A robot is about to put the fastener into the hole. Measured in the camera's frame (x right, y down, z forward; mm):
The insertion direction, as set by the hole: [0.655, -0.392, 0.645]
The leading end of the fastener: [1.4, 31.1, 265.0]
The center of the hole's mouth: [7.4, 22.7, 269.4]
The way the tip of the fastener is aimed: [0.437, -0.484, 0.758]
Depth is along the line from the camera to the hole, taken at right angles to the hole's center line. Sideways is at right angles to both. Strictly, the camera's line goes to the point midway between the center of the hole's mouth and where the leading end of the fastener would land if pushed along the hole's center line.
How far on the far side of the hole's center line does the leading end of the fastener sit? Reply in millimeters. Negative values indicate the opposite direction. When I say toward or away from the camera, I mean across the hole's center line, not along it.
+3.2
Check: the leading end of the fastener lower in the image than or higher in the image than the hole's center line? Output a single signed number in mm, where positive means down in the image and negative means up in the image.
+3.8
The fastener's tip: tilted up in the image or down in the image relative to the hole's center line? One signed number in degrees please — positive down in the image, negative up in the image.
-12.2
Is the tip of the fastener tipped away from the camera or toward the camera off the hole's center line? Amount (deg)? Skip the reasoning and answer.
Away, 9.0°
